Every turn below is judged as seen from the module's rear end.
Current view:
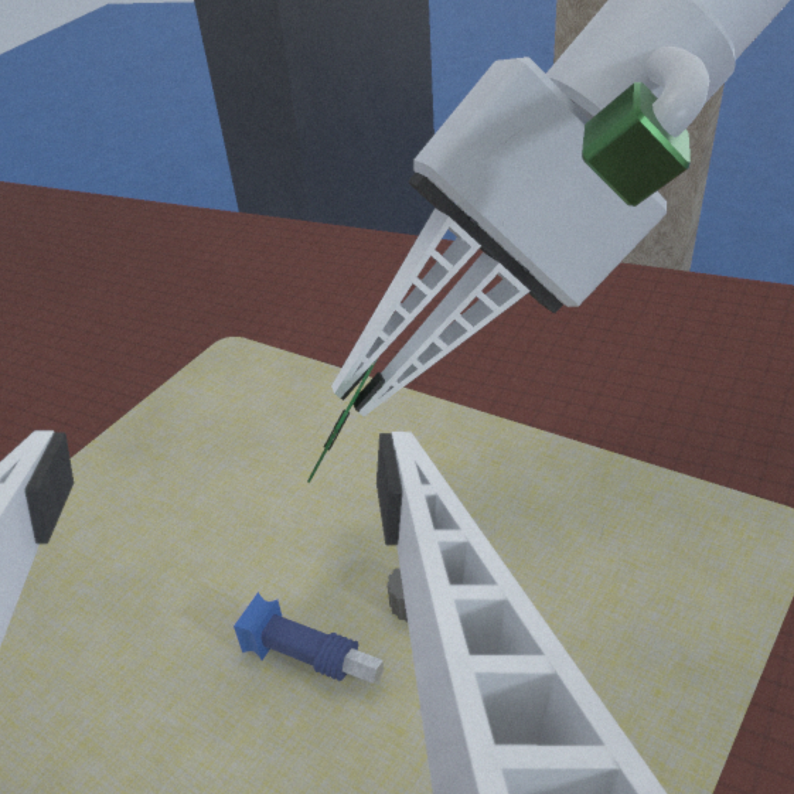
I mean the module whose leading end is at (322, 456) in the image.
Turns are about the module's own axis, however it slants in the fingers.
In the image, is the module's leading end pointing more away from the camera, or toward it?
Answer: Toward

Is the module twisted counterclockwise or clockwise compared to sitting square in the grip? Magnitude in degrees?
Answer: Clockwise, 20°

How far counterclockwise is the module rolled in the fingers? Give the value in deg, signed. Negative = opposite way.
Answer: -20
